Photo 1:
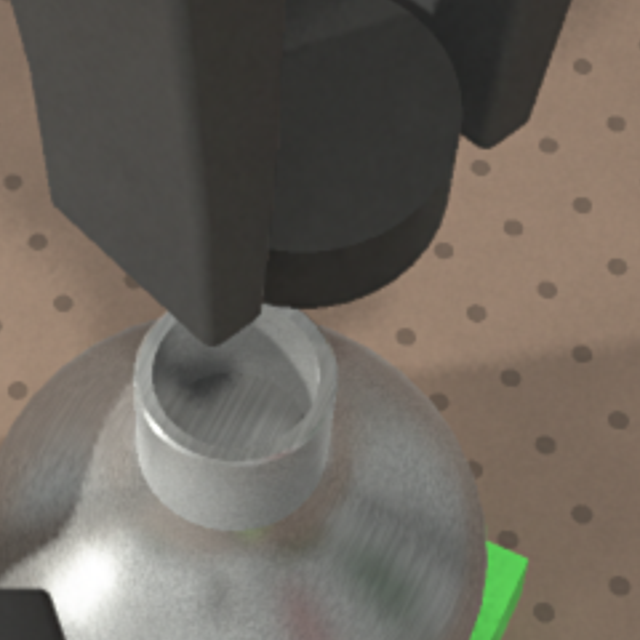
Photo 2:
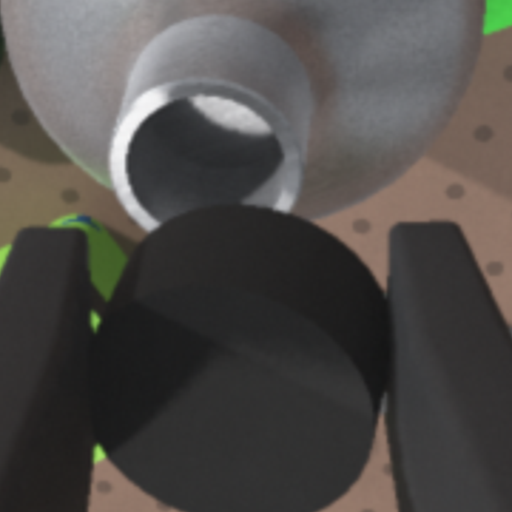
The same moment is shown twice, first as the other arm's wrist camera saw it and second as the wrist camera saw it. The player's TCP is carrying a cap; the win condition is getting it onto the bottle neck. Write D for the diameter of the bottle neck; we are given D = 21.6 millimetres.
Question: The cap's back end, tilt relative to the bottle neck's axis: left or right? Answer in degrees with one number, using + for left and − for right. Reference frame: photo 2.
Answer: 6

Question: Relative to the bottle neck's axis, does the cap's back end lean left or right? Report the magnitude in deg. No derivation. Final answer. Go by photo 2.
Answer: Left, 6°

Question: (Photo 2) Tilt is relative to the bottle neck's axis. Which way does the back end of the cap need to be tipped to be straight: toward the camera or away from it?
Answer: The back end needs to be tipped toward the camera.

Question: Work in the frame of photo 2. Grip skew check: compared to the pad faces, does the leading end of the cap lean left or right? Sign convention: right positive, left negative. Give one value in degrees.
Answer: 12

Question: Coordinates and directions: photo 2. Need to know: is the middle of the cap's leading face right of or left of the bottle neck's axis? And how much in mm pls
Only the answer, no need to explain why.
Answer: Right, 7.6 mm

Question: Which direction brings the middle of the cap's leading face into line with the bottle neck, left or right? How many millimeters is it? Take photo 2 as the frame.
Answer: Left, 7.6 mm

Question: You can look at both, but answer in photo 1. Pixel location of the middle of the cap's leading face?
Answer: [304, 179]

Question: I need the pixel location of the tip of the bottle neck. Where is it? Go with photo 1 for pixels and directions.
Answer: [235, 373]

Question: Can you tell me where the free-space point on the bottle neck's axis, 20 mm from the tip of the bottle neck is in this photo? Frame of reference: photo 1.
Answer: [239, 277]

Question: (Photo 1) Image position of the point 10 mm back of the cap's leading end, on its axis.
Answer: [305, 130]

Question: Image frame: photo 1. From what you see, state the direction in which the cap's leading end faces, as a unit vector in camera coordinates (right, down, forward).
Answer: [0.18, 0.33, 0.93]

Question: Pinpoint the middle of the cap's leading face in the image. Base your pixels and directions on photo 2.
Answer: [254, 321]

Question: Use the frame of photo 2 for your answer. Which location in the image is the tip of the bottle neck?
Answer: [205, 168]

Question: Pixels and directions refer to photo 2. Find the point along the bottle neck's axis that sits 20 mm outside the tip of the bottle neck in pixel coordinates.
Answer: [184, 264]

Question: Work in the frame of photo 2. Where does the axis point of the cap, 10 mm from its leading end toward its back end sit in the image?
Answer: [231, 388]

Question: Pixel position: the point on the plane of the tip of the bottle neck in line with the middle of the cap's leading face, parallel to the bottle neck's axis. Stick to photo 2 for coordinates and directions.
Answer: [275, 172]

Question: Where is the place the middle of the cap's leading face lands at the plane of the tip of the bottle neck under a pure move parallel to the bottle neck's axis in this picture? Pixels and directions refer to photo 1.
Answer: [289, 332]
